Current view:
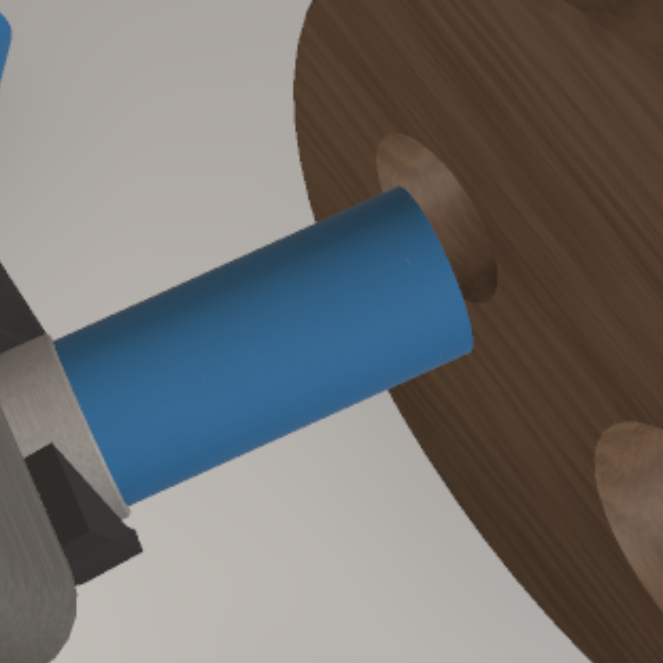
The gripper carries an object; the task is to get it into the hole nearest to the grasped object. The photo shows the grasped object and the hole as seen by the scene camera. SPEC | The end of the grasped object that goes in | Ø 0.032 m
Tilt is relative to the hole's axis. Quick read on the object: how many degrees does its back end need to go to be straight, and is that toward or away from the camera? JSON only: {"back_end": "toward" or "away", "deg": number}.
{"back_end": "toward", "deg": 11}
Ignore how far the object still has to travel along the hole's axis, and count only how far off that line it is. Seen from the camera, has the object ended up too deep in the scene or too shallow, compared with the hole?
Too shallow
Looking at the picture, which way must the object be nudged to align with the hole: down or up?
Up
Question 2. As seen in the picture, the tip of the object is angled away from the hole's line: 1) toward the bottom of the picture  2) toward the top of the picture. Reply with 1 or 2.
1
